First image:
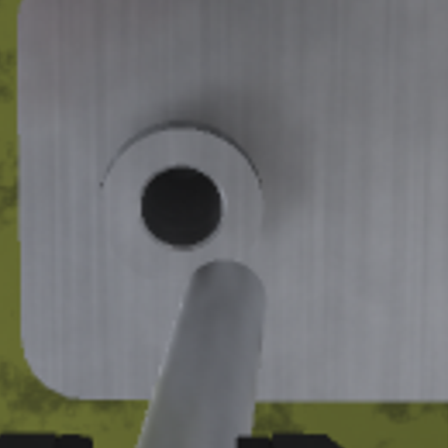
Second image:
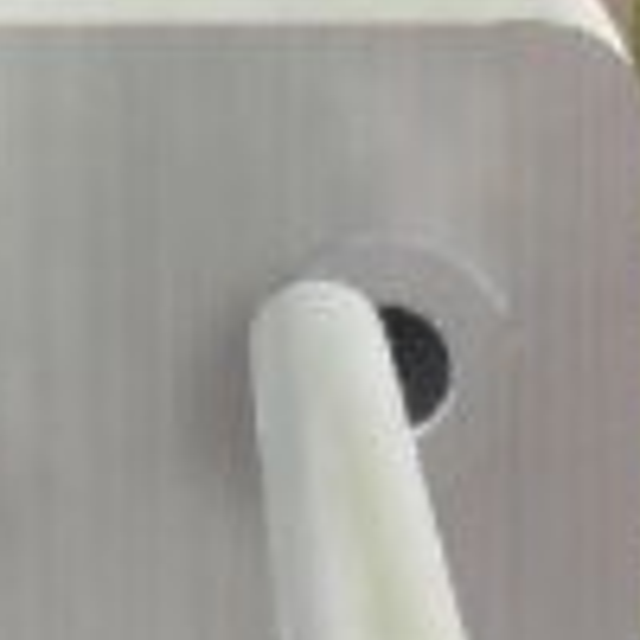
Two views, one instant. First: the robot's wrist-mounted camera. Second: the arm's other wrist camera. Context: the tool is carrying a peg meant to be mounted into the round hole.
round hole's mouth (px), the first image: (181, 208)
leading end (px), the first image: (224, 300)
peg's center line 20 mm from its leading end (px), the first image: (210, 369)
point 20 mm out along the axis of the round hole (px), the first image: (184, 273)
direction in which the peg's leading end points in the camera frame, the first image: [0.13, -0.09, 0.99]
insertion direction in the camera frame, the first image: [0.03, -0.16, 0.99]
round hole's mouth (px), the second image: (386, 372)
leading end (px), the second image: (316, 345)
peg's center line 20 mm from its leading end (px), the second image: (340, 475)
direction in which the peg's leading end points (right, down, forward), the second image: [-0.06, -0.21, 0.98]
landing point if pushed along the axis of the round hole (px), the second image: (324, 292)
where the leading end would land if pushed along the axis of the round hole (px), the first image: (220, 257)
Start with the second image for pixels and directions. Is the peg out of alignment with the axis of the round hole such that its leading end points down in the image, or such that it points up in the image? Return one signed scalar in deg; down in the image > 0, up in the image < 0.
-4
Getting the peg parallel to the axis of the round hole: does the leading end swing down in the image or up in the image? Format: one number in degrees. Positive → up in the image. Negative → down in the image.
-4
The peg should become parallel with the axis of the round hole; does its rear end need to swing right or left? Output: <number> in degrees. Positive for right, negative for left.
-5
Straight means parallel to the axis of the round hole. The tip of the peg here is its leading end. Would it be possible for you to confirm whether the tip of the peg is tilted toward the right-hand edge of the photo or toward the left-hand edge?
It is tilted toward the left-hand edge.
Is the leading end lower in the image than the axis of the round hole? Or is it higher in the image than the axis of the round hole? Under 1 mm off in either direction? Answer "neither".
higher
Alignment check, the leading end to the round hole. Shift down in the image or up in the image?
down
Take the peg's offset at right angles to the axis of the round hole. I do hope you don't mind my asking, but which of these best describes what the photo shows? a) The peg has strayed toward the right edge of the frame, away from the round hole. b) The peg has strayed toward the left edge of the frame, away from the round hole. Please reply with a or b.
b
